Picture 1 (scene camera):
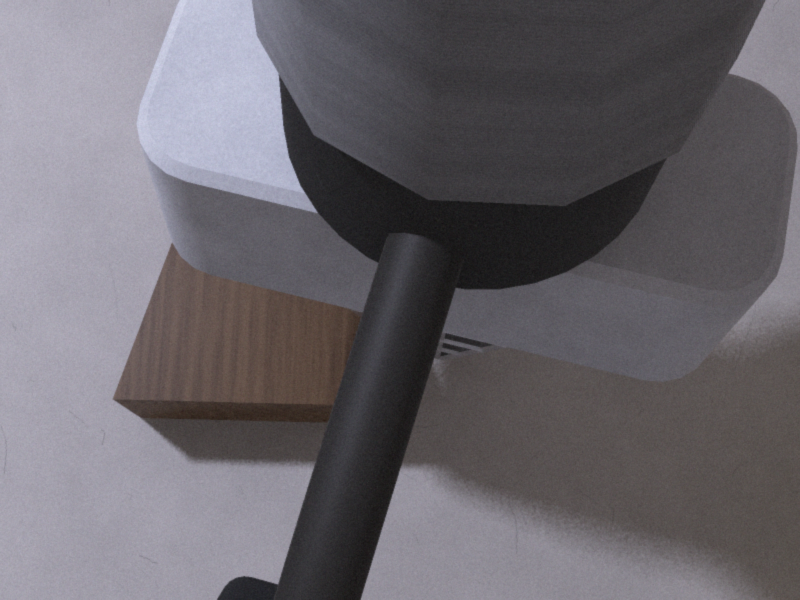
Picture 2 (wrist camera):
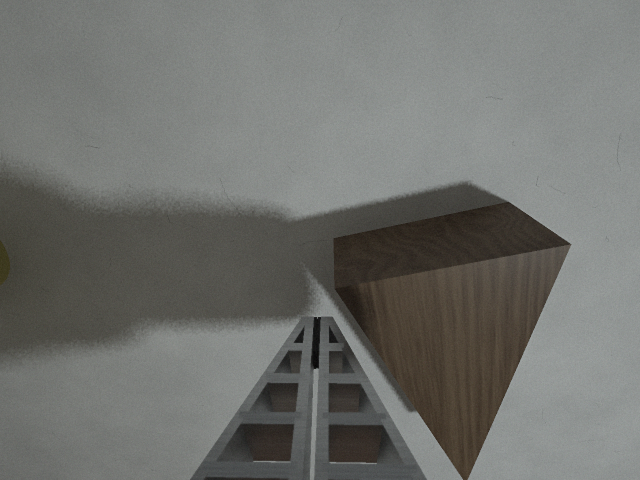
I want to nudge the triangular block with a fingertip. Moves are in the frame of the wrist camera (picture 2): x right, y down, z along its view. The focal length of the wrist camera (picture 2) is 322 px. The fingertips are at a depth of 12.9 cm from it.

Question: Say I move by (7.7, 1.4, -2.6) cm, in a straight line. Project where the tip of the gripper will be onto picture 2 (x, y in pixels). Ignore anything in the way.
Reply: (555, 390)

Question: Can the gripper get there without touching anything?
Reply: No

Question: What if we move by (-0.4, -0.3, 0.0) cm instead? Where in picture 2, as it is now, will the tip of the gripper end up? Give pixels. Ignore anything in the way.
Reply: (308, 318)

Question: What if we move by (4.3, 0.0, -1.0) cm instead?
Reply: (434, 332)

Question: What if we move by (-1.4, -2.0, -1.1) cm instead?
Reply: (280, 279)

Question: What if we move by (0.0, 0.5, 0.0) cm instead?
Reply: (317, 338)

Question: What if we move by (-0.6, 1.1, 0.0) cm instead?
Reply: (303, 352)
